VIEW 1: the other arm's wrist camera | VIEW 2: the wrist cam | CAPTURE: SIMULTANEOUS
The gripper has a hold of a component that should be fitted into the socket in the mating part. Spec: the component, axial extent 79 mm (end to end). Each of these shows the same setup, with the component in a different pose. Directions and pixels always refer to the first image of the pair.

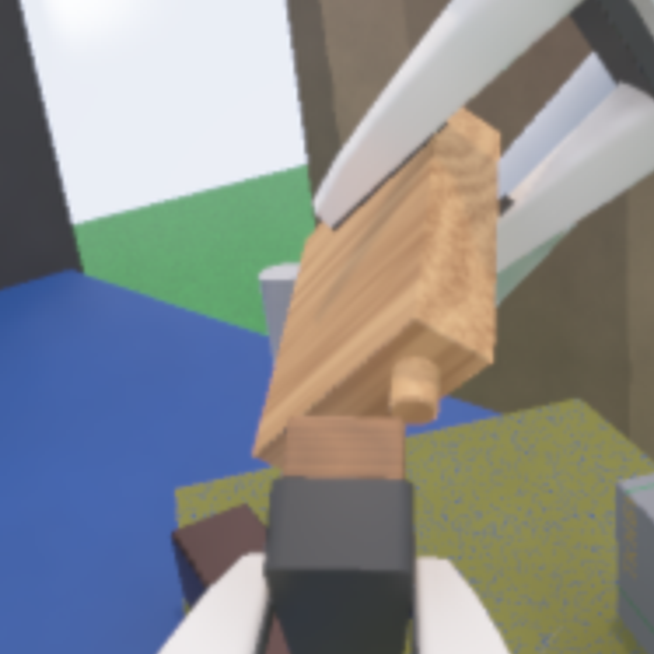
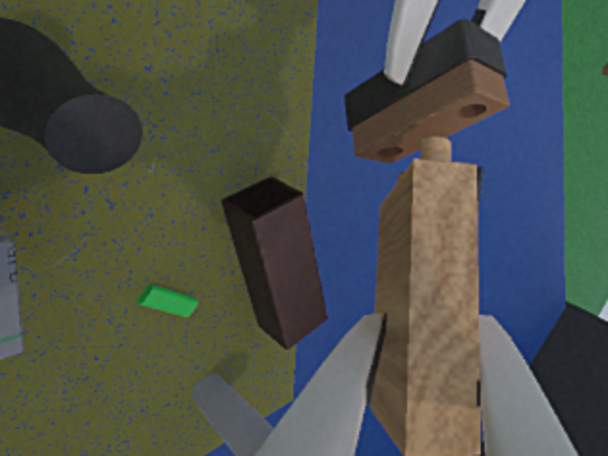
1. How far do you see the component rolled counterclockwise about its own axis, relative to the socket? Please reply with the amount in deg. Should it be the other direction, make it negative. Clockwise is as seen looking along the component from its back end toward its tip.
34
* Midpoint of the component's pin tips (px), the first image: [354, 455]
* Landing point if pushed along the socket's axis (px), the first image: [353, 495]
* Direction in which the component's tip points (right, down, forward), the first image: [-0.11, 0.73, -0.68]

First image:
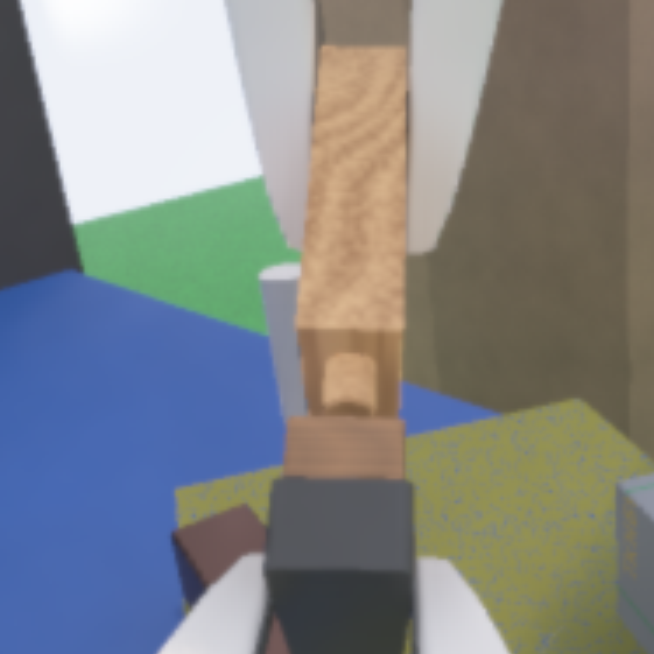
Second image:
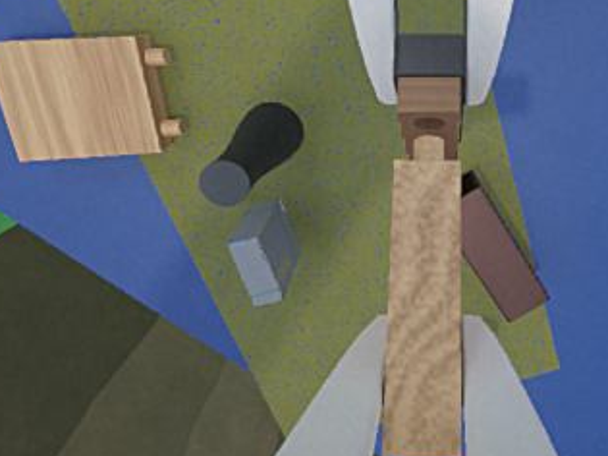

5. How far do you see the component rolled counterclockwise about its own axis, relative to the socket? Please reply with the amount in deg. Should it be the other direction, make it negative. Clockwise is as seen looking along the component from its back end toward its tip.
0
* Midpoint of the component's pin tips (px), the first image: [350, 460]
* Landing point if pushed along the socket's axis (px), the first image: [349, 486]
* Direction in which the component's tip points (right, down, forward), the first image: [-0.02, 0.82, -0.57]

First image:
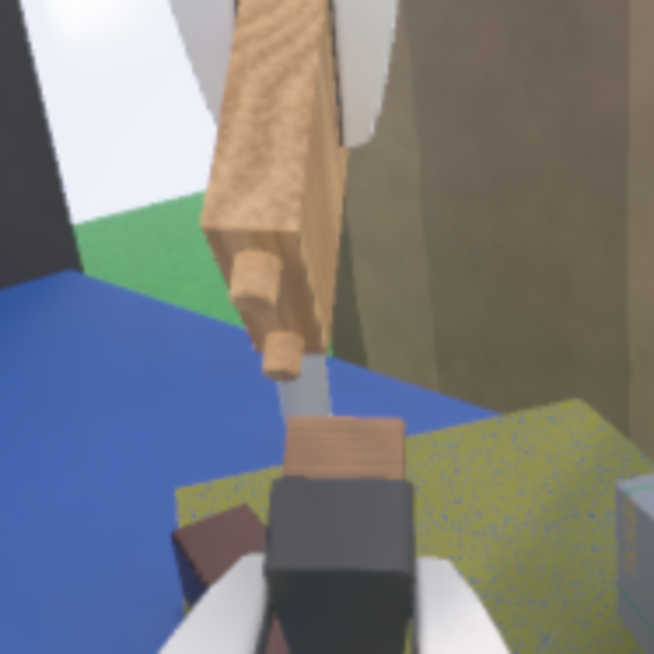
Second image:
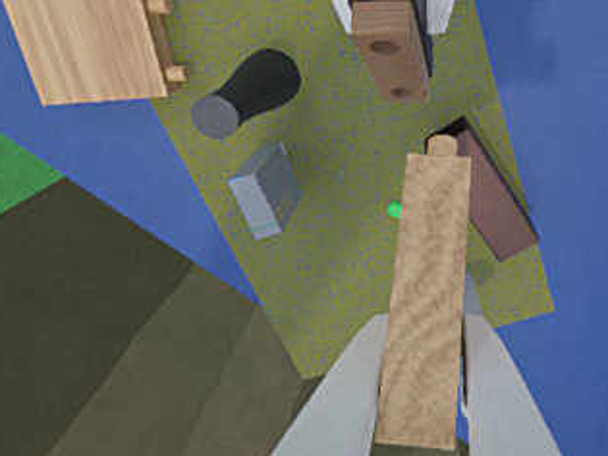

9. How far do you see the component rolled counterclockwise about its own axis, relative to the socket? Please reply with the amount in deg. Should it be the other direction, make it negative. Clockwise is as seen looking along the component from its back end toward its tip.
-2
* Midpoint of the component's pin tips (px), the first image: [267, 343]
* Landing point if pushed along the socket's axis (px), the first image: [251, 492]
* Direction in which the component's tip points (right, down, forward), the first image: [-0.06, 0.90, -0.43]

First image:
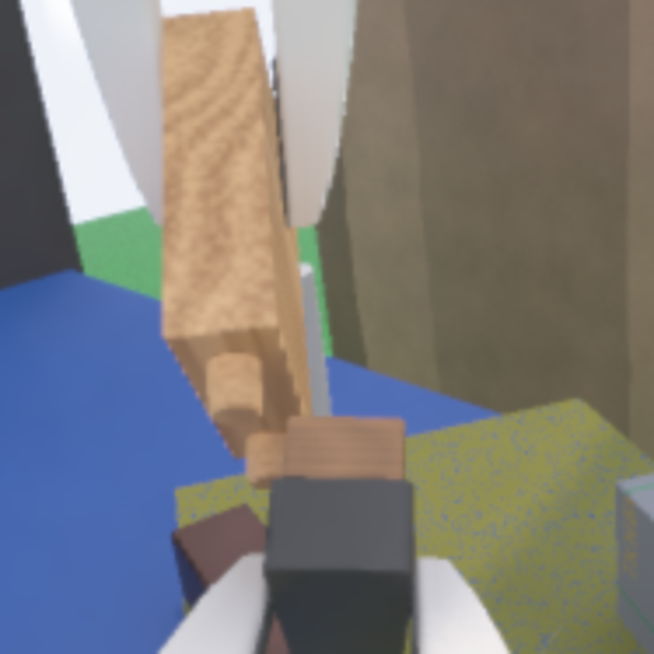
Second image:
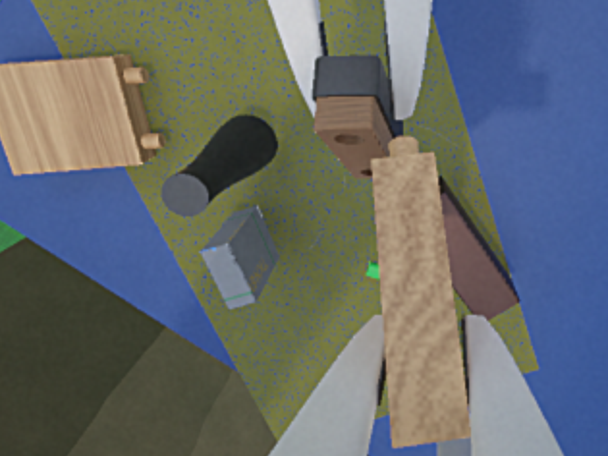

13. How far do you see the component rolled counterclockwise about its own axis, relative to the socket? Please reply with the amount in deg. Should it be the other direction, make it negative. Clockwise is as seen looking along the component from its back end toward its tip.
-3
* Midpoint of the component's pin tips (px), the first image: [254, 453]
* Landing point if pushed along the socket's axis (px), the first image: [252, 476]
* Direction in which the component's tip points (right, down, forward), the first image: [0.12, 0.87, -0.47]

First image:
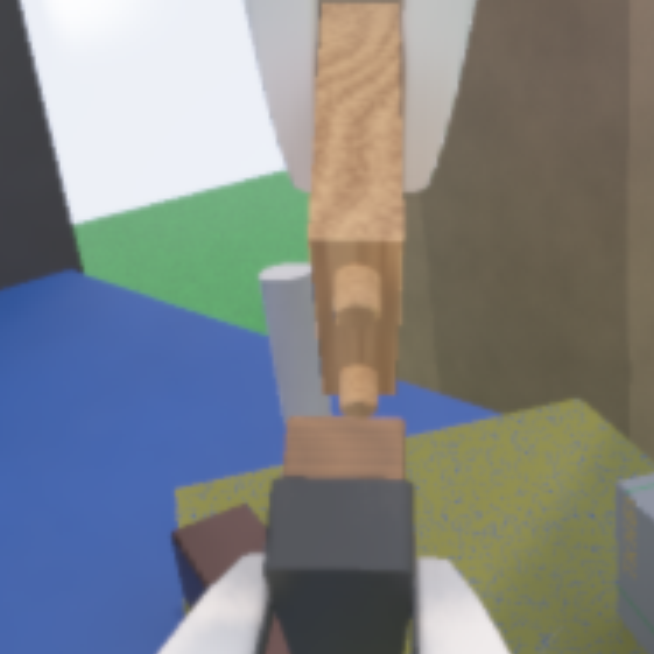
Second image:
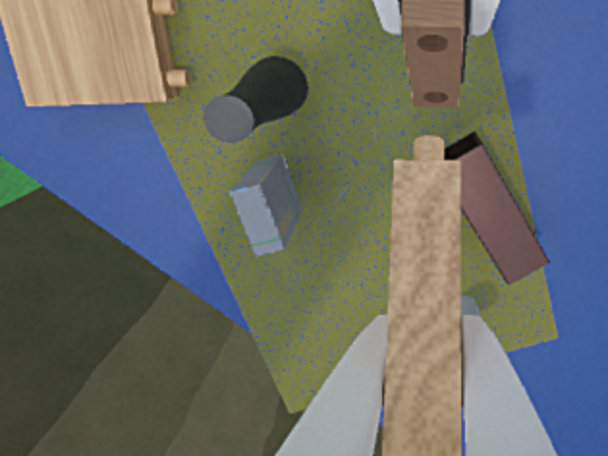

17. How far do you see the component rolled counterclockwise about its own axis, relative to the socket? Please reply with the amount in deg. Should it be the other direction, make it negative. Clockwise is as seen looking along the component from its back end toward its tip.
0
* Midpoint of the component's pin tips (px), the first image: [357, 368]
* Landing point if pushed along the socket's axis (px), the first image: [351, 500]
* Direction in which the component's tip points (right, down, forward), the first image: [0.01, 0.82, -0.57]
